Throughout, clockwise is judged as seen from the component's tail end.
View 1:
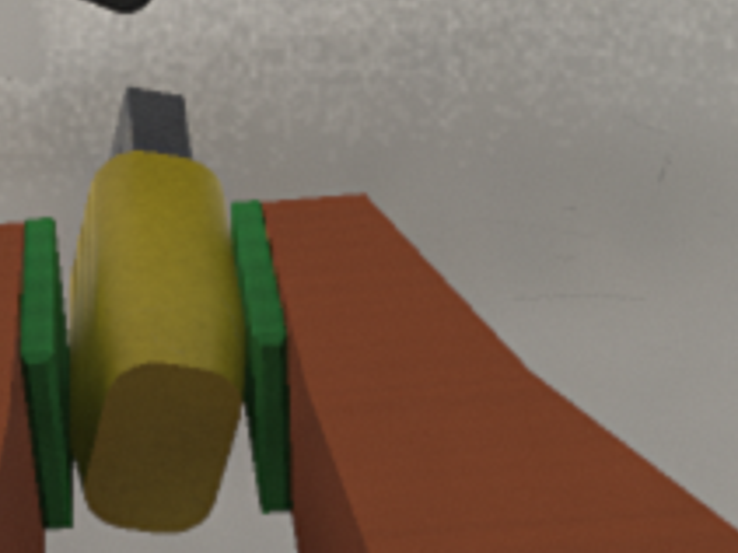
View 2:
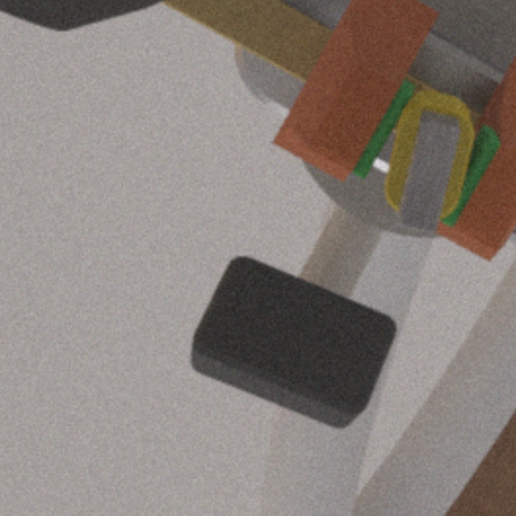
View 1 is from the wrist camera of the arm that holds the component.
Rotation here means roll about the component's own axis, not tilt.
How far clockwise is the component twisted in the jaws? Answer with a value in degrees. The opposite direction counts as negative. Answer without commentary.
16
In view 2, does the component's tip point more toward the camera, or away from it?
Toward
